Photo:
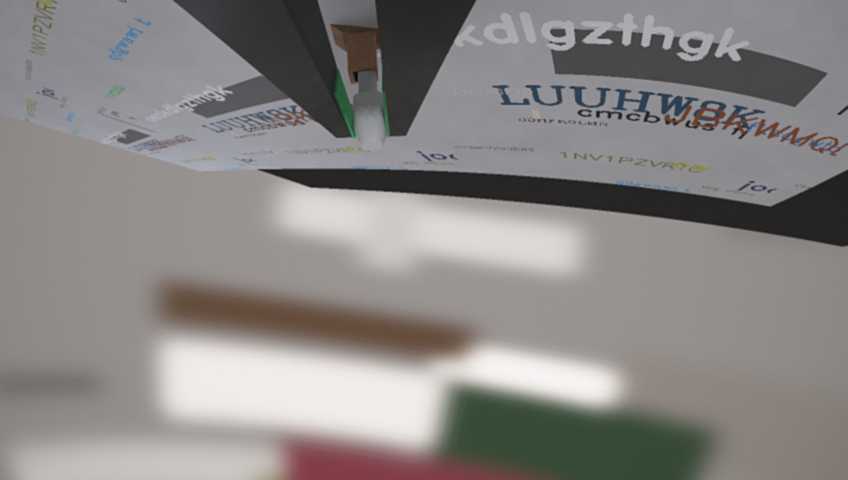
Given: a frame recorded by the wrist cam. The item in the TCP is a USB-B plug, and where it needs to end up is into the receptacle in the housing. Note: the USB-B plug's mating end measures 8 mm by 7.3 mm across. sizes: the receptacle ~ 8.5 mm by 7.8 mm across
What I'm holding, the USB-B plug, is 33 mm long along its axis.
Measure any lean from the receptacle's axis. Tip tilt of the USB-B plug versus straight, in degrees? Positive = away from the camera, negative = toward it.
+6.3°

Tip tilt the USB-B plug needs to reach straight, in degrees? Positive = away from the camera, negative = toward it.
-6.3°

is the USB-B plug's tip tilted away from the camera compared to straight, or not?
yes

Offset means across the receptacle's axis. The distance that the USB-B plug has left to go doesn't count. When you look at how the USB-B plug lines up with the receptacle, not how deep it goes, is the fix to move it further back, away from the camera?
Yes

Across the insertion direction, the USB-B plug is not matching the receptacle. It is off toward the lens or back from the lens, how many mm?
Toward the lens, 2.5 mm.

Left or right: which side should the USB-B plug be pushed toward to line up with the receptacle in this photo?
left

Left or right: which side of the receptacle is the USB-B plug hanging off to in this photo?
right
